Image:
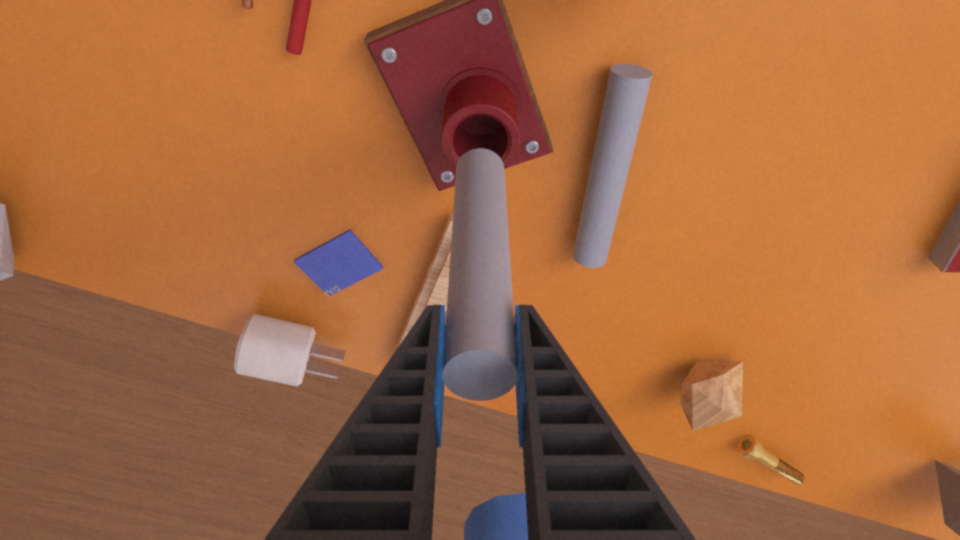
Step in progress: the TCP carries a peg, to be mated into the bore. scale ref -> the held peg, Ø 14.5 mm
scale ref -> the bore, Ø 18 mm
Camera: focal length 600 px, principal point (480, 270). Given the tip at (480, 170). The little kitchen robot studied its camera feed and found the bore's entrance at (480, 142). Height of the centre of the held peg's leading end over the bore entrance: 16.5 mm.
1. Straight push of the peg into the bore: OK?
Yes. It's lined up and straight, so push it straight in.
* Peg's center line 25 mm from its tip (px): (480, 216)
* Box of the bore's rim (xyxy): [452, 116, 508, 167]
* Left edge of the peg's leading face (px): (456, 170)
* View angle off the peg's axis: 28.7 deg
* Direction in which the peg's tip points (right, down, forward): [0.00, -0.62, 0.79]
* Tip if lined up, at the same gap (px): (480, 167)
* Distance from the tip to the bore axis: 0.9 mm
